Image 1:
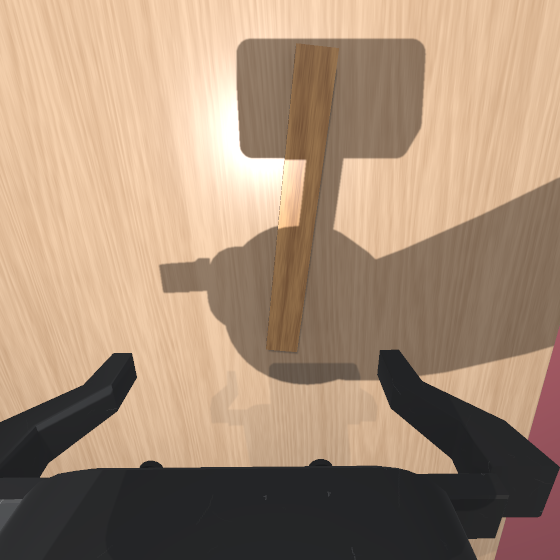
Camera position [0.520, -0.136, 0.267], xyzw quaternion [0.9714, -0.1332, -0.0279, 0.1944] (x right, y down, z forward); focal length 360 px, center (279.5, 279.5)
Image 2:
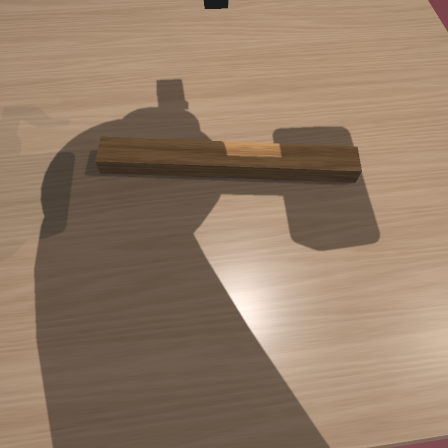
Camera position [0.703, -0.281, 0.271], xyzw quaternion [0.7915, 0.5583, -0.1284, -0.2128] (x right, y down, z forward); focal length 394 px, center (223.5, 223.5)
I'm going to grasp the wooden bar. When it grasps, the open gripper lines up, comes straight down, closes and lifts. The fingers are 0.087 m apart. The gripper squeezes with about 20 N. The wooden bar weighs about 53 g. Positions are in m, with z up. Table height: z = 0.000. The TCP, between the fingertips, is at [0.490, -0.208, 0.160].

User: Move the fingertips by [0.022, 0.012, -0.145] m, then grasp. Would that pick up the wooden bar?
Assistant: No.
